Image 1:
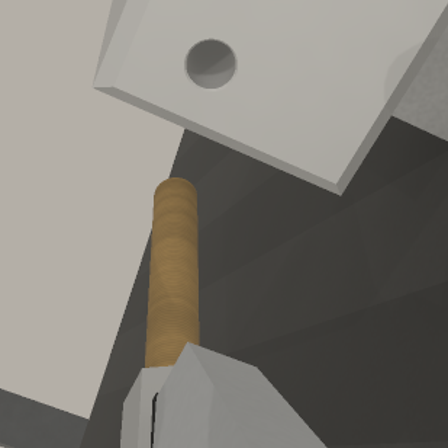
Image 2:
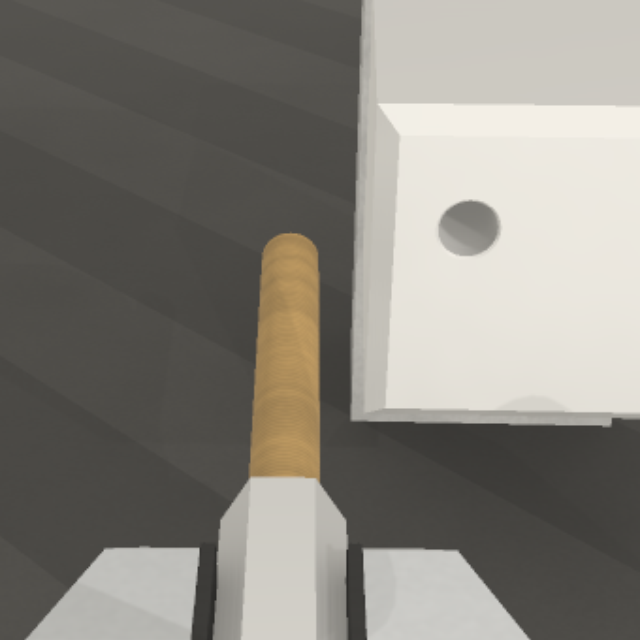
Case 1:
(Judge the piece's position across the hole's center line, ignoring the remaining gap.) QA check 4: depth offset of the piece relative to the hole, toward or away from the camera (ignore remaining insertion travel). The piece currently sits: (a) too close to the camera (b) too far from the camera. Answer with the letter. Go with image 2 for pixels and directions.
b

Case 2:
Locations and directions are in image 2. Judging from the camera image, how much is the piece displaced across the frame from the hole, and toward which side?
15.8 mm toward the left

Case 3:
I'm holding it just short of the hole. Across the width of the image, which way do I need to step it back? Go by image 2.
To the right.
